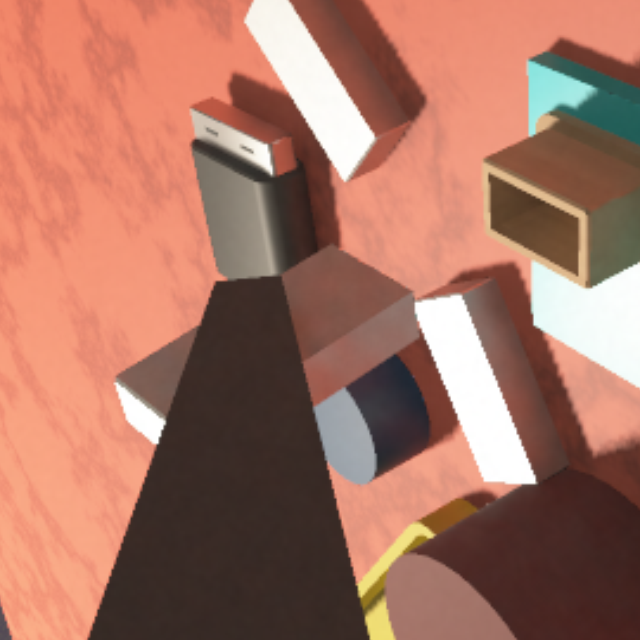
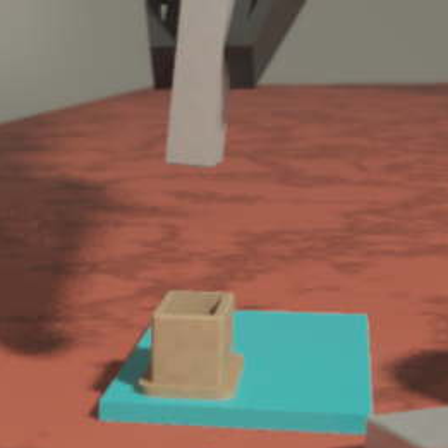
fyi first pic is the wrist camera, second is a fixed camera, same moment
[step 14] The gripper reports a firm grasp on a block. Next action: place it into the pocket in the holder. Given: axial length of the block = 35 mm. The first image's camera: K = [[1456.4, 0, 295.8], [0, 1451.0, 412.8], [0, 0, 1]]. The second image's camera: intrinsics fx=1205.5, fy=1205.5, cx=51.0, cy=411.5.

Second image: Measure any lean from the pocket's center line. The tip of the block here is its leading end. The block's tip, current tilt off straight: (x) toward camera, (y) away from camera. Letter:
x
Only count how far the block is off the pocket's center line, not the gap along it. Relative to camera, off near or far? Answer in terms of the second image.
Near
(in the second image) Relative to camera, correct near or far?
Far
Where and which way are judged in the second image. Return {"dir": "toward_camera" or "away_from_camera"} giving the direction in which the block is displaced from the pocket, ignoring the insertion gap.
{"dir": "toward_camera"}
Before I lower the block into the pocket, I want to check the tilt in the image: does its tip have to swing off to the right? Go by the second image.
Yes
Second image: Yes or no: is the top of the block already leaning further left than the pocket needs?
no
